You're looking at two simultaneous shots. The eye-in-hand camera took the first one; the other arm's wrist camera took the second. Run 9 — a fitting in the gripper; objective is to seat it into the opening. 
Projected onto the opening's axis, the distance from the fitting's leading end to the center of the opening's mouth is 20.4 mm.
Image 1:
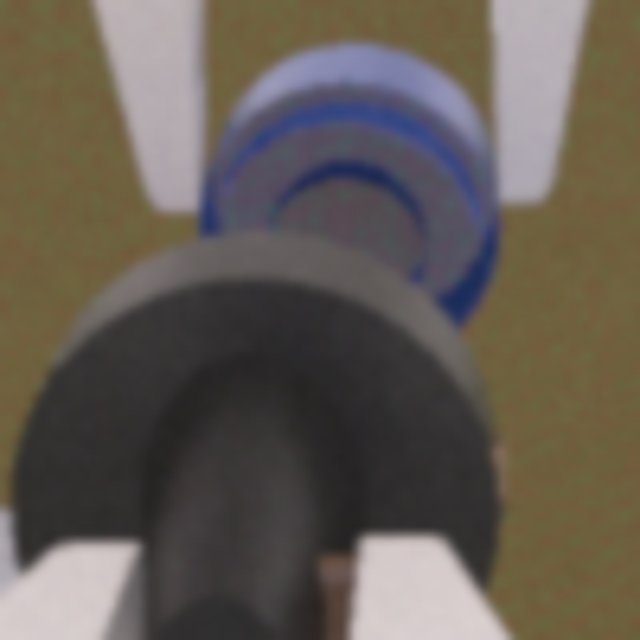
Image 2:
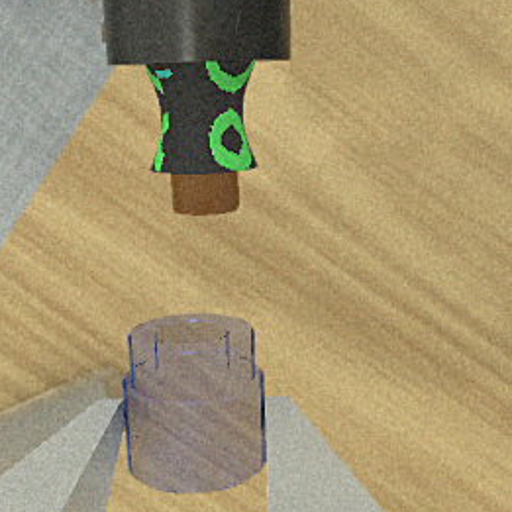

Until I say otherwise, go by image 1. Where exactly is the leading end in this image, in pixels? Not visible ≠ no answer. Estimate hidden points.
(286, 343)
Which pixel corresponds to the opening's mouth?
(344, 258)
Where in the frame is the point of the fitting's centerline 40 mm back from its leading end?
(245, 563)
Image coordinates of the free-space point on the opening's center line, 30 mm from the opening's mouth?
(327, 380)
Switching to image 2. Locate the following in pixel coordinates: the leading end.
(206, 209)
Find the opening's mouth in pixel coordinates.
(191, 330)
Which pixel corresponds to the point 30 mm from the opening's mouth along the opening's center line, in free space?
(182, 150)
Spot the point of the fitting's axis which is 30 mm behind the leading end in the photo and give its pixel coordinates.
(197, 13)
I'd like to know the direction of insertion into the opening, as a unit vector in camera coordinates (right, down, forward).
[0.03, 0.96, 0.27]
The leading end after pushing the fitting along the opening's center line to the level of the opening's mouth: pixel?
(210, 329)
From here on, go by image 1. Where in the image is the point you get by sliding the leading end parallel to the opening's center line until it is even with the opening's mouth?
(302, 264)
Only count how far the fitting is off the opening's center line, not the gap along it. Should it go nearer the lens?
Yes
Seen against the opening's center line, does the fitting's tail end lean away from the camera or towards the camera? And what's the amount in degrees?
0 degrees
